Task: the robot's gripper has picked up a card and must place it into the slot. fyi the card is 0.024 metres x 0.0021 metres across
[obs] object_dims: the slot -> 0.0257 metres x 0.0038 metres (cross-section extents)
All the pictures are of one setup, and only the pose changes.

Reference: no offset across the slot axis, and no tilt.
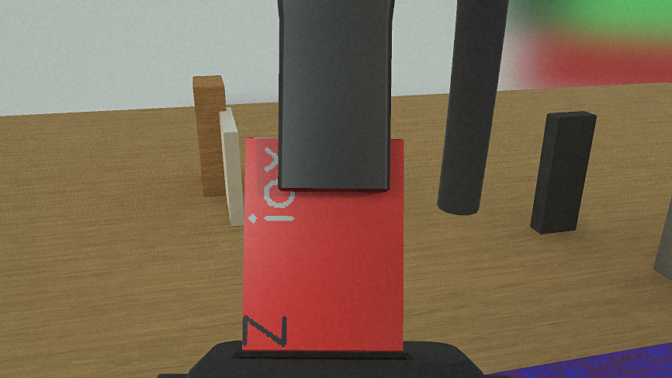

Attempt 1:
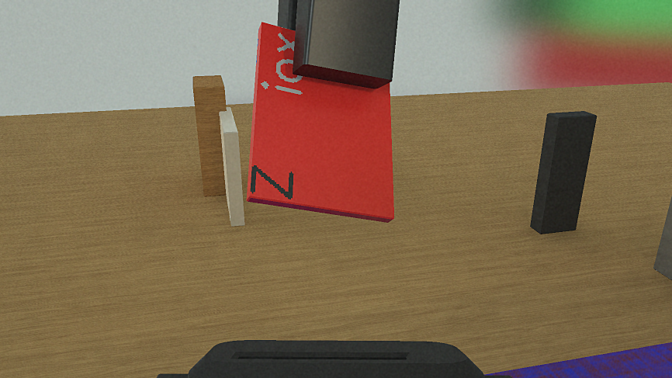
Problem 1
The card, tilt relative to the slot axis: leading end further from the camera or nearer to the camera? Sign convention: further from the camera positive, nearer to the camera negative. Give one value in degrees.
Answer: -18
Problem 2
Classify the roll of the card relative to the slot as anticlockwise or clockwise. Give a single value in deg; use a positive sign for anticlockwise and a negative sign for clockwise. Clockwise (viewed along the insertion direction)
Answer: 21
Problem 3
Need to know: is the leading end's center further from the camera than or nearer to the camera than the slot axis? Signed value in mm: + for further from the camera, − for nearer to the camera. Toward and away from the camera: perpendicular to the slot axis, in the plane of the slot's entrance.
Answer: 2
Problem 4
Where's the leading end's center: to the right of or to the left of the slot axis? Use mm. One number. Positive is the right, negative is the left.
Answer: 0
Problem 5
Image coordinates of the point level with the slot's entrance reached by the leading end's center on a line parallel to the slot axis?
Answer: (321, 352)
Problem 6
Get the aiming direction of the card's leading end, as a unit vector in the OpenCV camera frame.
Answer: [-0.01, 0.93, -0.36]

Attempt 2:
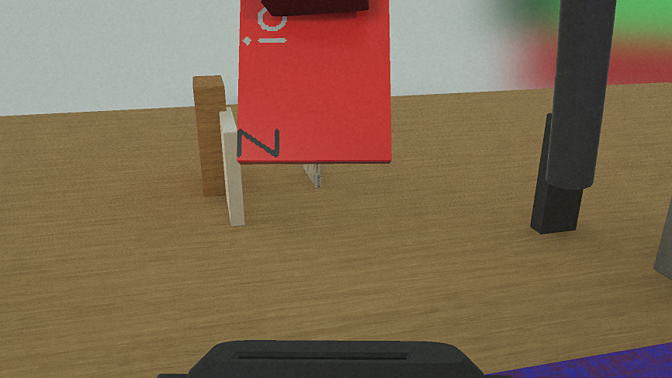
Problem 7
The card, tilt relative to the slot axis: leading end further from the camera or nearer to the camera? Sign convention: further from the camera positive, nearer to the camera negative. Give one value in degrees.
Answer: -5
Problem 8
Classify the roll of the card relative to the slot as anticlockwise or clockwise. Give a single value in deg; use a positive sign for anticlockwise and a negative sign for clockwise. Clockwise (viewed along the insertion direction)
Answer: -2
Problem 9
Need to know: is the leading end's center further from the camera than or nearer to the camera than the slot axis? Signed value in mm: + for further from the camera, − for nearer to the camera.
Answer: 2
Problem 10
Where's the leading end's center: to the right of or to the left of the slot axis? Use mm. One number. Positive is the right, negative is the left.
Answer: -2
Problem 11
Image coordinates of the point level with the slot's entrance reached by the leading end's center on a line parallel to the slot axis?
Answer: (312, 353)
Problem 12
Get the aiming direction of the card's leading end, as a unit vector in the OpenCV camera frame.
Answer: [0.00, 0.99, -0.14]

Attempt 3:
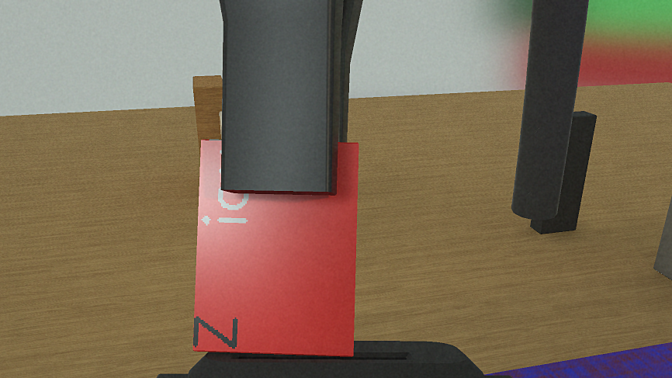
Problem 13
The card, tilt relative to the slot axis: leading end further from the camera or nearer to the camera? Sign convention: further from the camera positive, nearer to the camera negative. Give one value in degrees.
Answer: 0
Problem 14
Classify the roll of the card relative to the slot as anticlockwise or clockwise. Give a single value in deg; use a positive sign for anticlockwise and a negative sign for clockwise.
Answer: -3
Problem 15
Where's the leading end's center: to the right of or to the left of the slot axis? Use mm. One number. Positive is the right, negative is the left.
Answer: -7
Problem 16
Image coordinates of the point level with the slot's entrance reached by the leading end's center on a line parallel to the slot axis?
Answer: (273, 355)
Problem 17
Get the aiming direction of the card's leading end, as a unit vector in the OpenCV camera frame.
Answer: [-0.03, 1.00, -0.05]

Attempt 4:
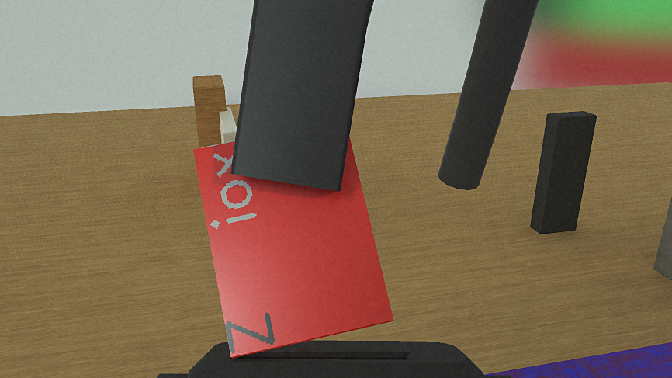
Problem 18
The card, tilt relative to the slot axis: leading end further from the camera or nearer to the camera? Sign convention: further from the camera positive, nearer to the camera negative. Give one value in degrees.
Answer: -9
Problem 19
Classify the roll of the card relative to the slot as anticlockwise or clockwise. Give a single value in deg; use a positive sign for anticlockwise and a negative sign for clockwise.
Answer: 0
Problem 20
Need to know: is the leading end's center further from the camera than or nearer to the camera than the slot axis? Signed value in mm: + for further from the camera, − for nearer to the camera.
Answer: -3
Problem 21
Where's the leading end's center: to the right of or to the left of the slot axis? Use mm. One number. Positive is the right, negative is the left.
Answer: -1
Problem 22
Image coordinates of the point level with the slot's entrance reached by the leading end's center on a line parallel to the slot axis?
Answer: (313, 359)
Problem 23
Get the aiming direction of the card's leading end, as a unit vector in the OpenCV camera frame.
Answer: [0.22, 0.96, -0.19]

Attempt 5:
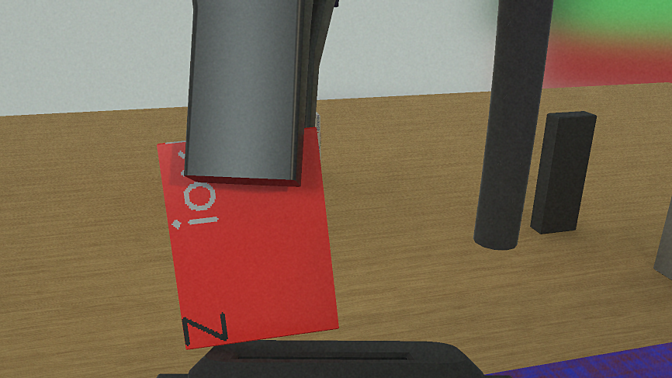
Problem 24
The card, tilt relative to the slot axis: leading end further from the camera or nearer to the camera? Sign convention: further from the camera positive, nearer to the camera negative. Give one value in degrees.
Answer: 8
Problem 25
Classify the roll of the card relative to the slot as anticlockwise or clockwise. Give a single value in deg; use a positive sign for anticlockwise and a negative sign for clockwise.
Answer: 4
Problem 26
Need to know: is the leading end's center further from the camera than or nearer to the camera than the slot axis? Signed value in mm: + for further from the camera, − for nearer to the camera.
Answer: 5
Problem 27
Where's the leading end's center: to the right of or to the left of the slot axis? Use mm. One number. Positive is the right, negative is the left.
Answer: -9
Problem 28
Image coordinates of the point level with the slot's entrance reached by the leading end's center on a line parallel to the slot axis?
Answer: (263, 349)
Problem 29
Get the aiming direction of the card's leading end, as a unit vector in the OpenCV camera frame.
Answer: [0.11, 0.99, 0.10]

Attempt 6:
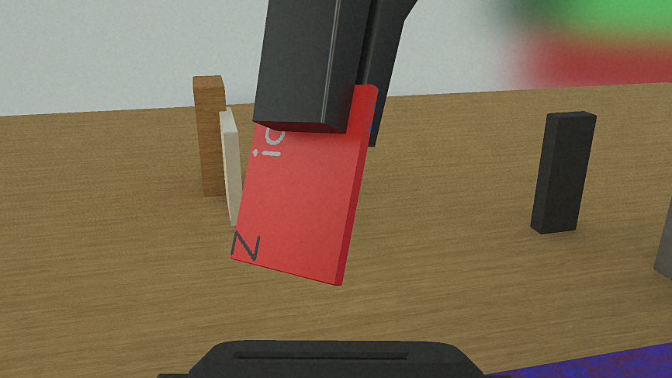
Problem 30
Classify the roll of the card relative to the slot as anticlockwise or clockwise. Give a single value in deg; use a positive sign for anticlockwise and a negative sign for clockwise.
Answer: -38
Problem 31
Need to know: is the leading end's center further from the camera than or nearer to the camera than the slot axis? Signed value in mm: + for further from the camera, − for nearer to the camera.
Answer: 10
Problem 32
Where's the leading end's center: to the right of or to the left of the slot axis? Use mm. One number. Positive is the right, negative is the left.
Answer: -7
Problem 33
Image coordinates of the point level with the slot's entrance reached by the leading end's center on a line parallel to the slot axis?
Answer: (280, 343)
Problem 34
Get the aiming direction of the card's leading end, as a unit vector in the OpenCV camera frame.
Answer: [-0.19, 0.98, -0.05]
